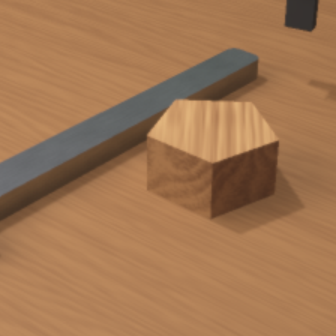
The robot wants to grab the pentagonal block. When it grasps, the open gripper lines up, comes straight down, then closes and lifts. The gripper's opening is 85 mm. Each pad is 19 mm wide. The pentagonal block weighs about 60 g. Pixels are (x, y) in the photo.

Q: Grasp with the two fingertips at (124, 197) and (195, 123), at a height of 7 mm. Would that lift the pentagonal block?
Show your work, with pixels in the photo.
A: Way in: clear.
The fingers overlap it by 27 mm from their tips.
Width at the pads: 47 mm
Once gripped, the pads press on it about 20° from head-on.
Weight: about 60 g
Center of mass: (212, 154), 27 mm horizontally from the middle of where it's gripped
The pads can hold that.
Answer: Yes
